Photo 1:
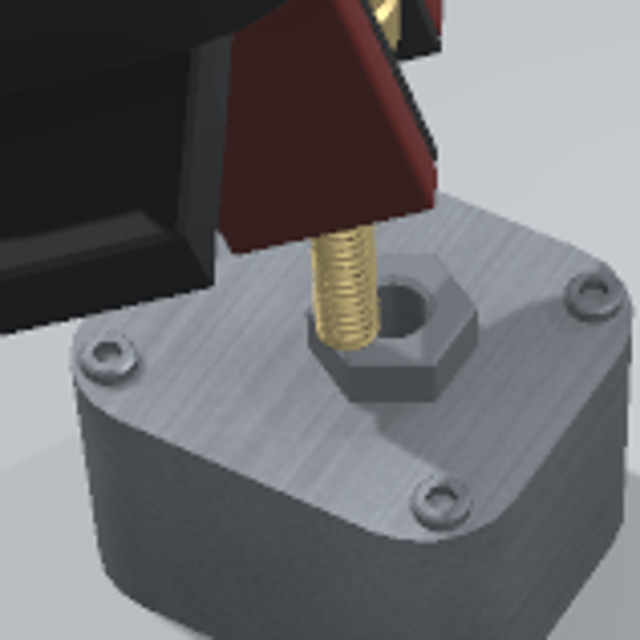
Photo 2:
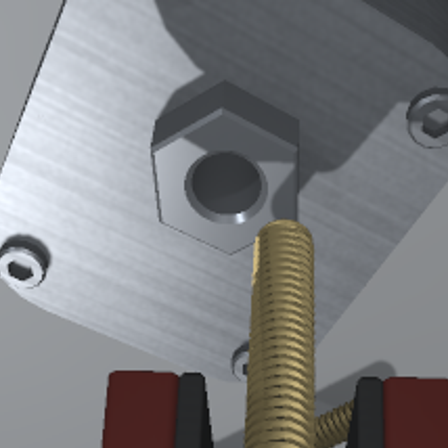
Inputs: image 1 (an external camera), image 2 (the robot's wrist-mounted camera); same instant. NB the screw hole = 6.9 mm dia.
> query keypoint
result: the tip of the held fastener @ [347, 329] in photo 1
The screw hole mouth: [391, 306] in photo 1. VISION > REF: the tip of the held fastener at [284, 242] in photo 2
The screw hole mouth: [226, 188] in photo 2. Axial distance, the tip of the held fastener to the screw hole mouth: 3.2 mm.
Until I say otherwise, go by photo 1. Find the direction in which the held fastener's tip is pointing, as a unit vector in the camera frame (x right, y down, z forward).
[0.03, 0.48, 0.88]
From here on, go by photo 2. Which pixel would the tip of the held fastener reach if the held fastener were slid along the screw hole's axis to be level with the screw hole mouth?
[284, 223]
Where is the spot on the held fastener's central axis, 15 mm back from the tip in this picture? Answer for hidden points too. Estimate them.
[281, 344]
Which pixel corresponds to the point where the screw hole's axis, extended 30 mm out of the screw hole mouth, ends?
[206, 405]
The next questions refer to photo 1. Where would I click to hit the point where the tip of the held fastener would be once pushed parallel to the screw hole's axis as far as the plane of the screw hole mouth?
[348, 352]
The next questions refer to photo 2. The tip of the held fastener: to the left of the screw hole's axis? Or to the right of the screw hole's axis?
right
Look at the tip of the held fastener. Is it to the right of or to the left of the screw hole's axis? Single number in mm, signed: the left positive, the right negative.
-6.0
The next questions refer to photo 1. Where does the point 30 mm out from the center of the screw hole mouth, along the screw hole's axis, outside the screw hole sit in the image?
[383, 67]
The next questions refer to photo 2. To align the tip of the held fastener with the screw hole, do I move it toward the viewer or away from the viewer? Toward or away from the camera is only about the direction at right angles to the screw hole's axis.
toward
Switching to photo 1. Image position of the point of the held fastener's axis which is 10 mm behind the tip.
[343, 253]
